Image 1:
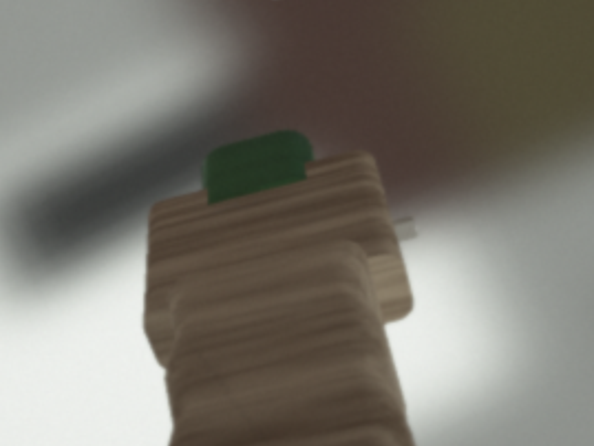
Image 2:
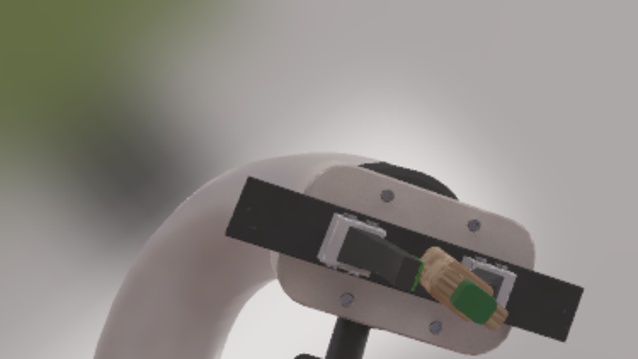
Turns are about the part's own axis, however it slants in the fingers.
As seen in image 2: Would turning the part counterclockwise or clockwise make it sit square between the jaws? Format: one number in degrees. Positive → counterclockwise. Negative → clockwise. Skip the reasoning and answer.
18
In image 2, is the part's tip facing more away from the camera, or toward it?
toward
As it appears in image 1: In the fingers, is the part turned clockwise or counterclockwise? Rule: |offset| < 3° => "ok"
counterclockwise
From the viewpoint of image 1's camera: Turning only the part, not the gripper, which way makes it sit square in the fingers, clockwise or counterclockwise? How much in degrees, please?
18° clockwise
